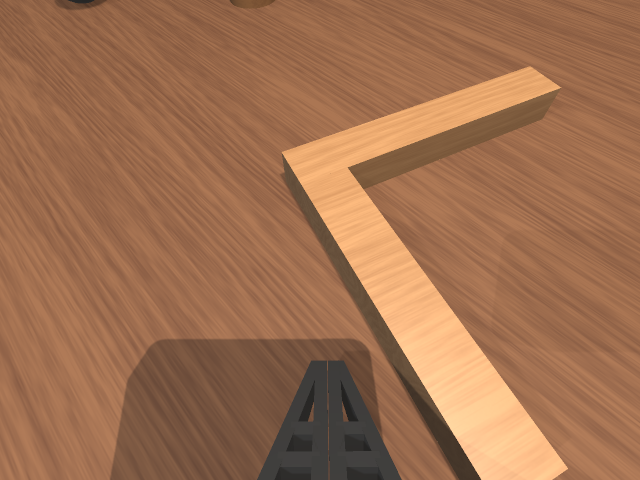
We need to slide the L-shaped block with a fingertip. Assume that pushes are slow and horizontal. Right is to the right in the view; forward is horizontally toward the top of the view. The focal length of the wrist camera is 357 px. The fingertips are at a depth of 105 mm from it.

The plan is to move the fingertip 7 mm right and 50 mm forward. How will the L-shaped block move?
It slides along with almost no turn.

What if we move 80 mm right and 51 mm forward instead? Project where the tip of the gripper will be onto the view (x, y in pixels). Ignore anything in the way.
(543, 223)
